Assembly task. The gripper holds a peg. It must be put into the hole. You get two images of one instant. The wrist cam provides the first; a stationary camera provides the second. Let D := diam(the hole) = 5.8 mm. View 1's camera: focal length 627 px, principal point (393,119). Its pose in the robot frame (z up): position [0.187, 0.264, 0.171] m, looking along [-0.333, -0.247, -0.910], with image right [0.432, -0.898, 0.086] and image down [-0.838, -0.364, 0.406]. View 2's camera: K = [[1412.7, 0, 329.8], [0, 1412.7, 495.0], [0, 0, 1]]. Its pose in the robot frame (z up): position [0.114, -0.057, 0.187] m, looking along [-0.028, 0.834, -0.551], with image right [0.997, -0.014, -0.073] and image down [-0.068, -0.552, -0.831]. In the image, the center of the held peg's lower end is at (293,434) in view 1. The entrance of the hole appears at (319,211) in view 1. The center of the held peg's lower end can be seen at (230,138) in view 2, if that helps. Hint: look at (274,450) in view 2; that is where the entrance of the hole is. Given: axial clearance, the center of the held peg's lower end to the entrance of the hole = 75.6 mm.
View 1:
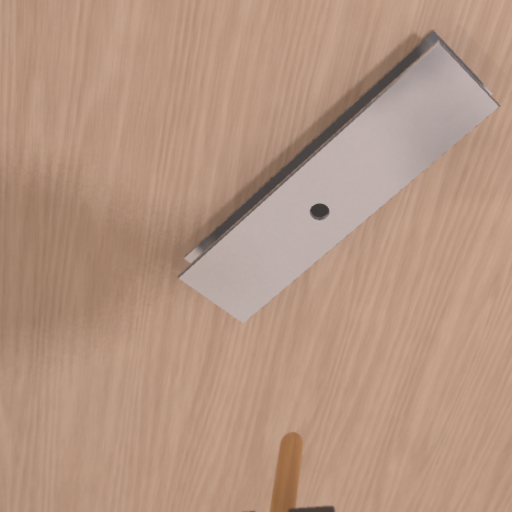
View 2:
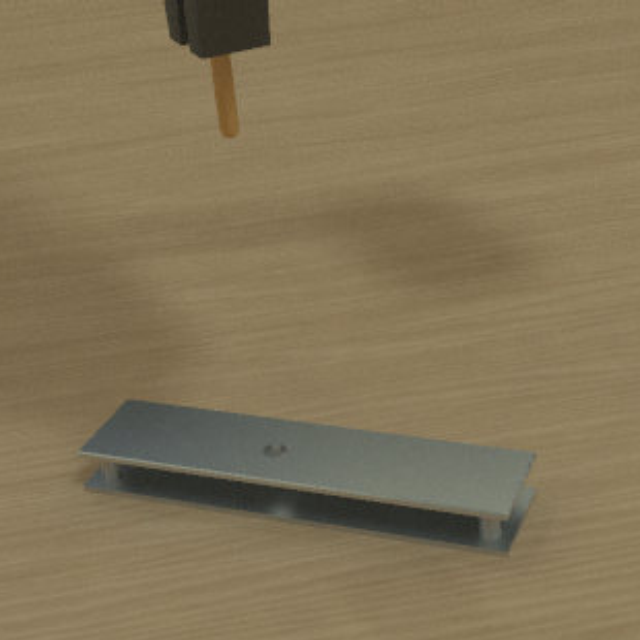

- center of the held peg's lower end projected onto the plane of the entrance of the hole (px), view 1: (308,214)
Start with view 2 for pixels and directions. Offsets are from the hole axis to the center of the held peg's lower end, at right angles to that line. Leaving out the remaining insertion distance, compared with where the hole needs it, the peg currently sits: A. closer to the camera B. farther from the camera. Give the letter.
B
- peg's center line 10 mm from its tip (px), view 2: (224,90)
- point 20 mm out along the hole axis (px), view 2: (265,376)
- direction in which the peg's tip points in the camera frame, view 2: [0.10, 0.86, 0.50]
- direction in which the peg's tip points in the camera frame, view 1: [-0.03, -0.40, 0.91]
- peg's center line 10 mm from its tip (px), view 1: (286,485)
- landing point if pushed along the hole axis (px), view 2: (266,445)
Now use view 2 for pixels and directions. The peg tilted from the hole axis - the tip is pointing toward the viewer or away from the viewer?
toward
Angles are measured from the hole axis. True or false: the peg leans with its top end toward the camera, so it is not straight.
False
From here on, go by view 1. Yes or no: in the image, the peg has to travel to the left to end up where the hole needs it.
No
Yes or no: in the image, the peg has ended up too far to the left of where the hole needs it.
Yes
